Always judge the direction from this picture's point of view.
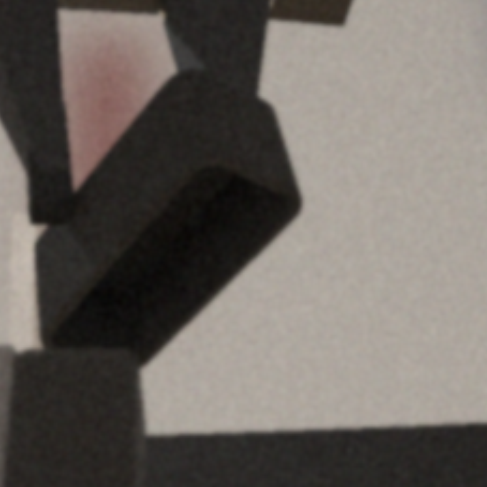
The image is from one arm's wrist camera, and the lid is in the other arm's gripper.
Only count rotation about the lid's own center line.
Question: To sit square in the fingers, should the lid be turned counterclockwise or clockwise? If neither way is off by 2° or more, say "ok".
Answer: Counterclockwise
